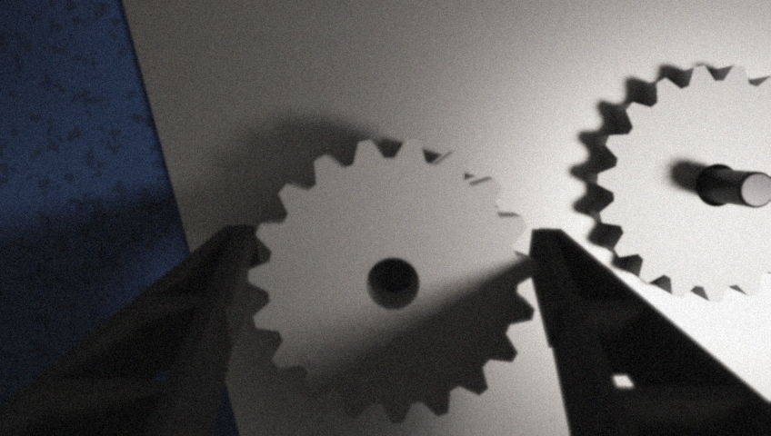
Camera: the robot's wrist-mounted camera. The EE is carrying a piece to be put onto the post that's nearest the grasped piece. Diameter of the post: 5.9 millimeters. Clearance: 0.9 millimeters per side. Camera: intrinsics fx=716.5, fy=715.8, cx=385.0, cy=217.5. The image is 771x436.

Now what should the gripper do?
It's lined up and straight, so guide it straight on.
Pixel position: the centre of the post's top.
(394, 275)
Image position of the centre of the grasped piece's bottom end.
(392, 274)
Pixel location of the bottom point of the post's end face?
(394, 290)
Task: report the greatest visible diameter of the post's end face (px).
31 px
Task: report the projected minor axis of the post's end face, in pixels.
30 px
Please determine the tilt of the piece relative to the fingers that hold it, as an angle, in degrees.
28°
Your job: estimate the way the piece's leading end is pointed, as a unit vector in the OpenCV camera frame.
[0.01, -0.10, 1.00]
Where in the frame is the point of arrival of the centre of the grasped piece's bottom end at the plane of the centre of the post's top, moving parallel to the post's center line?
(392, 271)
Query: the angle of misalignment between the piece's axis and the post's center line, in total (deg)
0°
